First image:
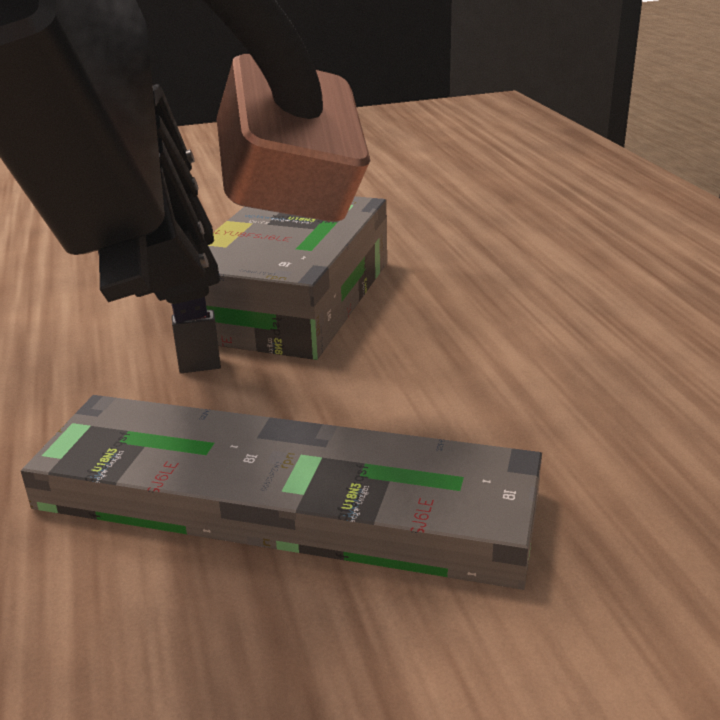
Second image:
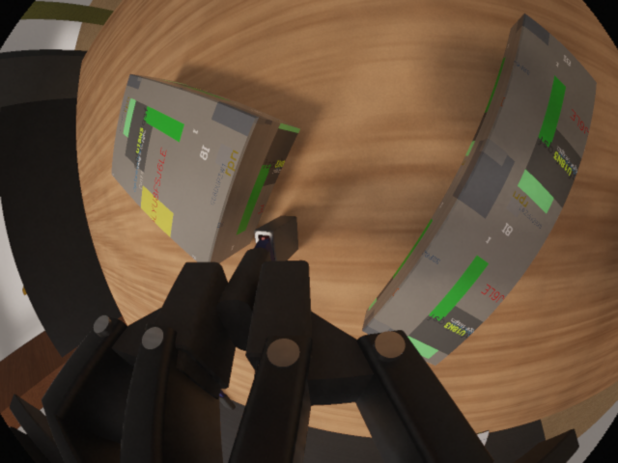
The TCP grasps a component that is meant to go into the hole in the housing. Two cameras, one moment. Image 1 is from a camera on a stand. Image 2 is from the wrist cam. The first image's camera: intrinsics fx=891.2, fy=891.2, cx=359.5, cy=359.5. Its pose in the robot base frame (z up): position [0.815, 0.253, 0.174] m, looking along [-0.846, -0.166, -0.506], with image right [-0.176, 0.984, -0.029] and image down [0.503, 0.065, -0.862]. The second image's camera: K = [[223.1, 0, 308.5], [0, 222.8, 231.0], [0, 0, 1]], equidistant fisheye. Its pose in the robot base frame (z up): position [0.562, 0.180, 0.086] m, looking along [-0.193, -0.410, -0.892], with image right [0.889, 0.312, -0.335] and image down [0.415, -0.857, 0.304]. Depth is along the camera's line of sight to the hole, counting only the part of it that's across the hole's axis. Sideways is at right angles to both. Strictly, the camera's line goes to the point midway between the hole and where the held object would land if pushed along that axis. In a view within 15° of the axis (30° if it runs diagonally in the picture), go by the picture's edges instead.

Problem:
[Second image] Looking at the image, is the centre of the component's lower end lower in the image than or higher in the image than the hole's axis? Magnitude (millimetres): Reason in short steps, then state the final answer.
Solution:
Tip at (267, 254), hole at (265, 250)
Gap along the axis ≈ 1.2 mm
Pushed straight in, it lands at (269, 253)
Its miss has a component of 4.1 px toward the bottom of the picture
Scale that way ≈ 2.71 px/mm
Offset = 4.1 / 2.71 = 1.5 mm
Final answer: 1.5 mm lower
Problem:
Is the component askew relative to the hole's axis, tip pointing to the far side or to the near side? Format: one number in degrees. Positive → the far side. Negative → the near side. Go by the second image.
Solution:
16
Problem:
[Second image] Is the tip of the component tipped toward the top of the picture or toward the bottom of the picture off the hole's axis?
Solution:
Up
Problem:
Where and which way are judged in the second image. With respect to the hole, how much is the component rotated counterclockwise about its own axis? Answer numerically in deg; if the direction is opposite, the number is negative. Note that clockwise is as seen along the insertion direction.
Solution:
8
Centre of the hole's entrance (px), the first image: (193, 316)
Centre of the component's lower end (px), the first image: (190, 315)
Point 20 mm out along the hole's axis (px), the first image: (186, 267)
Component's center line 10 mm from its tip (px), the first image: (187, 297)
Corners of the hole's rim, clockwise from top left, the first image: (175, 315), (209, 311), (210, 317), (176, 321)
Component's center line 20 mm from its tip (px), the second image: (256, 283)
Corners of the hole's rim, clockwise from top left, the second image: (257, 234), (269, 235), (273, 267), (261, 265)
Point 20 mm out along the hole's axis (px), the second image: (232, 275)
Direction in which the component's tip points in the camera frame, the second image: [-0.01, -0.32, 0.95]
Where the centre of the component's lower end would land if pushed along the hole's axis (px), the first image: (191, 318)
